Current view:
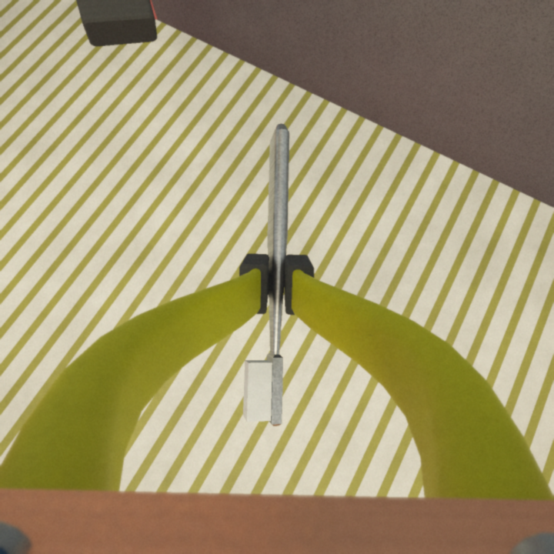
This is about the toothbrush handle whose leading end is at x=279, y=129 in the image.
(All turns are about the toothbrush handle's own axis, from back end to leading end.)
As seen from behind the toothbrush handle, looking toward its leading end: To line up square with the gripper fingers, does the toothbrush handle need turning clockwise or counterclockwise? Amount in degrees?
counterclockwise, 14°
